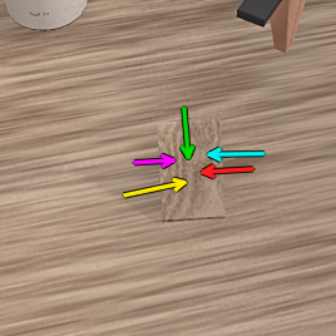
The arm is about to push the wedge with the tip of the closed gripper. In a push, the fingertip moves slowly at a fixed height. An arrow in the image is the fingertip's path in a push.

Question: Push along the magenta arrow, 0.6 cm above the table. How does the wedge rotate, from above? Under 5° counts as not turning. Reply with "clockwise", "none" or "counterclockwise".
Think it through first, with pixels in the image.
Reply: The push goes from [135, 162] to [172, 160].
In the image, it goes mostly right.
The center of mass is at [190, 167]. Projected to the push's height, it's at [190, 175].
The push's line passes above the center of mass.
Pushing right, above the center of mass, turns it clockwise.
Answer: clockwise
